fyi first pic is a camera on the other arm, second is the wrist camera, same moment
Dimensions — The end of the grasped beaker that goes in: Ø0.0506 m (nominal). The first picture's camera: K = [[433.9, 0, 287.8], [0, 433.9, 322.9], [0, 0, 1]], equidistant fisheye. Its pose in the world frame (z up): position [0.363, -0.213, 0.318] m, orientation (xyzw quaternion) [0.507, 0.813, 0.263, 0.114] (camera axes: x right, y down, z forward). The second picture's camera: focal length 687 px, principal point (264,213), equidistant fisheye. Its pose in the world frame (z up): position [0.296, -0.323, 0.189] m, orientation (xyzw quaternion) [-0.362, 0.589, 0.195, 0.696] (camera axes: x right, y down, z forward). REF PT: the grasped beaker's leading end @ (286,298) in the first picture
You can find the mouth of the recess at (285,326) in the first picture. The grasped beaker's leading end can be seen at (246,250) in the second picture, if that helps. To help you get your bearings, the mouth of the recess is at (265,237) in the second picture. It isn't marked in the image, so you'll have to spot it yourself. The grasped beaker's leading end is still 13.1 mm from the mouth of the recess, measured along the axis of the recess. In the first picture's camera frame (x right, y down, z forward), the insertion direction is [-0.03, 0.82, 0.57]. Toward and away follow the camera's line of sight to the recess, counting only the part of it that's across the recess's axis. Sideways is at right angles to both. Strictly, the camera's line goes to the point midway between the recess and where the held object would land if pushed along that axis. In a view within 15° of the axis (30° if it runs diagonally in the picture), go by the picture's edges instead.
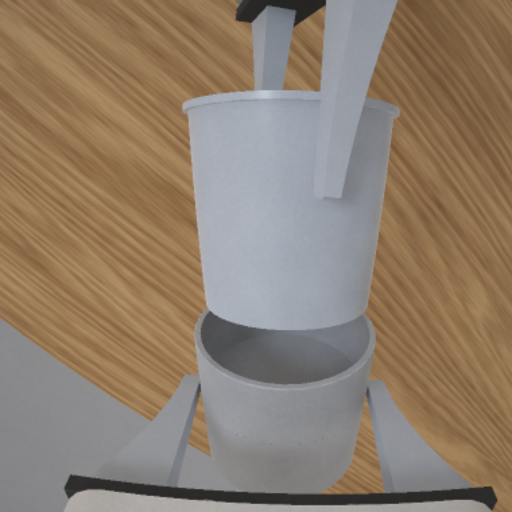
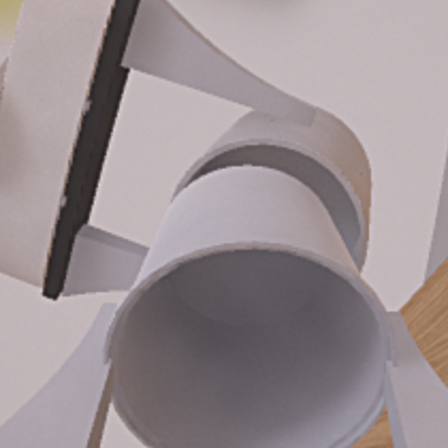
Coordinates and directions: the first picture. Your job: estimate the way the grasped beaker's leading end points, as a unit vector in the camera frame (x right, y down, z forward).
[-0.02, 0.93, 0.38]
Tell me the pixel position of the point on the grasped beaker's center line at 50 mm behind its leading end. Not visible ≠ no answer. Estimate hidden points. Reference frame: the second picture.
(250,351)
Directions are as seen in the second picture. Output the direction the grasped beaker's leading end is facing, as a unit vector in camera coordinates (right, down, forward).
[-0.04, -0.39, 0.92]
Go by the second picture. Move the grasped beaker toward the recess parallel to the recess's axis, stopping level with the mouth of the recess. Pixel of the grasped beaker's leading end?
(254,234)
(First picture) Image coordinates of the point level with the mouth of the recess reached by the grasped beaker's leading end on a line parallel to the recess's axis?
(285,332)
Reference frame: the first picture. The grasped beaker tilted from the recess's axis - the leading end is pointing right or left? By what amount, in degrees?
0°
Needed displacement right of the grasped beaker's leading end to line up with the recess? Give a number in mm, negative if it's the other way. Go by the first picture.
-0.2
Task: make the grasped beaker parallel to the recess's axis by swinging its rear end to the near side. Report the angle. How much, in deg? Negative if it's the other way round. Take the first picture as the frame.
12
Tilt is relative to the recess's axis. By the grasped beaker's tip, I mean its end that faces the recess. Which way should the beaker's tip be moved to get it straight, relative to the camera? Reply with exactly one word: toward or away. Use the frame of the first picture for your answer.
away
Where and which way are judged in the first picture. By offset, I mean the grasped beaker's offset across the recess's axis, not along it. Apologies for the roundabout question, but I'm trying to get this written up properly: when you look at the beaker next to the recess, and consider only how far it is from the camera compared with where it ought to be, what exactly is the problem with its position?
It's too close to the camera
